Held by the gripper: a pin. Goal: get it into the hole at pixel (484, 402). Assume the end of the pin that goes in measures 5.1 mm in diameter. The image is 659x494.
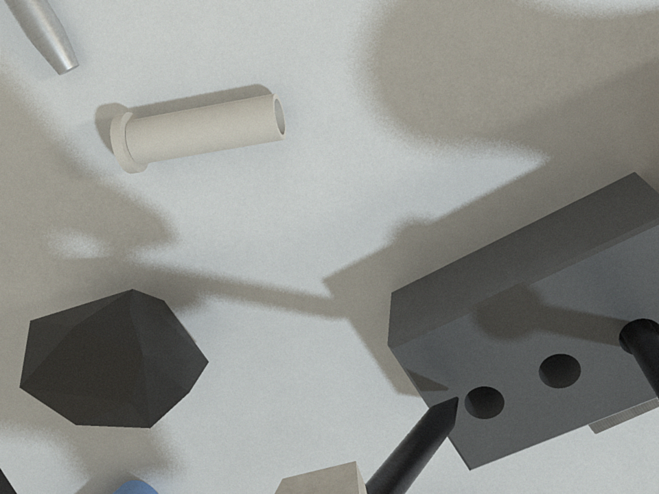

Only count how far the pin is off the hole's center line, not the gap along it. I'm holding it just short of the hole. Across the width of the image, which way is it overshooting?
To the left.
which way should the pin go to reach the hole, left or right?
right
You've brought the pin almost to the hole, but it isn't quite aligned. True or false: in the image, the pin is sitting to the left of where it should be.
True
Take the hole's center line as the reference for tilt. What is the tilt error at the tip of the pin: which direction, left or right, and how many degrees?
Right, 22.7°
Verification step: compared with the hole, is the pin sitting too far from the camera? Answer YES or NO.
NO
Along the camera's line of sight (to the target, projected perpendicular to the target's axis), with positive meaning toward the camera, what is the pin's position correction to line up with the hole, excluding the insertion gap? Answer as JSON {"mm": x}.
{"mm": -3.2}
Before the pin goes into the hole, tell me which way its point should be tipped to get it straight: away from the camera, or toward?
Toward
